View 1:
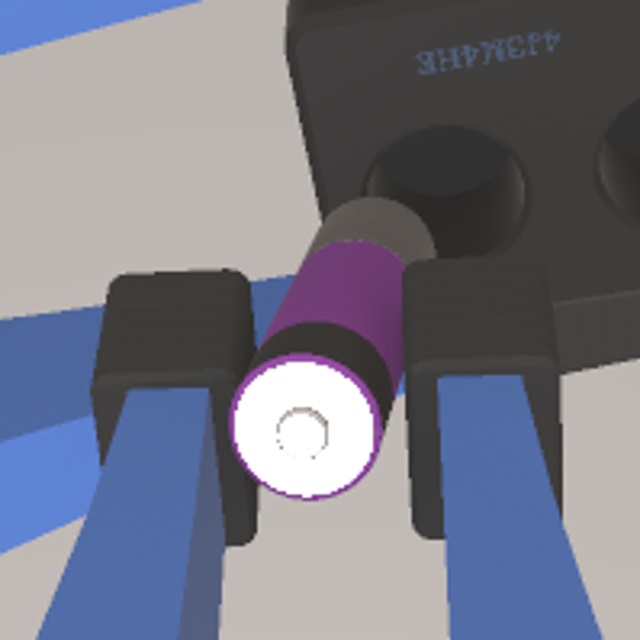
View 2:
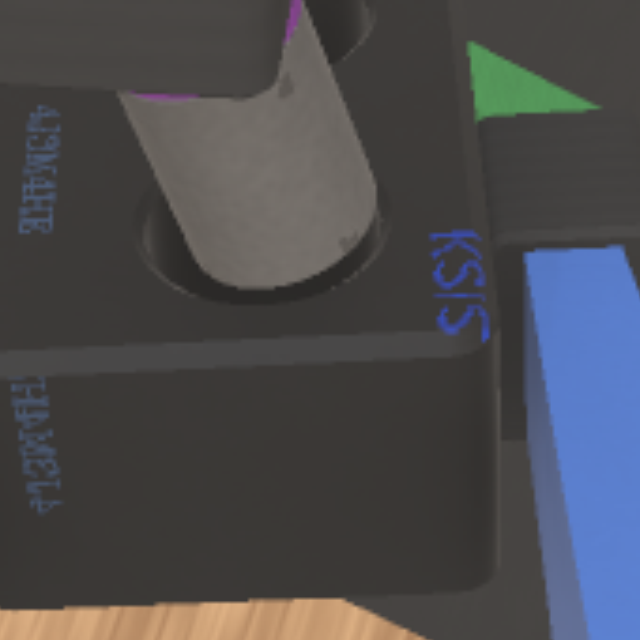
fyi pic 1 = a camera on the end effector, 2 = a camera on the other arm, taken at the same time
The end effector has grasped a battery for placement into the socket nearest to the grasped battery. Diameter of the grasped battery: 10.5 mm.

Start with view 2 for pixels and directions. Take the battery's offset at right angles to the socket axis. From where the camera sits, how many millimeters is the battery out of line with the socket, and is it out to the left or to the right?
1 mm, to the right
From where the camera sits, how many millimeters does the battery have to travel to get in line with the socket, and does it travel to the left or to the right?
1 mm, to the left
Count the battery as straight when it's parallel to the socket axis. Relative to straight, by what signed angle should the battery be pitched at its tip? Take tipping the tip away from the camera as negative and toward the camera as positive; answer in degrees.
+3°
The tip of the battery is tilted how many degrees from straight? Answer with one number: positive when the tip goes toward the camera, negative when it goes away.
-3°
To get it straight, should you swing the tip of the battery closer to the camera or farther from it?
closer
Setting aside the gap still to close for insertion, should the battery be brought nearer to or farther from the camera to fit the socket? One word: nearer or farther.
farther
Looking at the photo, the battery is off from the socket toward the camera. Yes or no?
Yes
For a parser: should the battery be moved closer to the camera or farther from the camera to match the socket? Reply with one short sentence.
It should be moved farther from the camera.
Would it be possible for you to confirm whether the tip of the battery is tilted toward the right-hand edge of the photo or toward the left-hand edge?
It is tilted toward the right-hand edge.
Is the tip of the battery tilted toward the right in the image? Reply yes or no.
yes
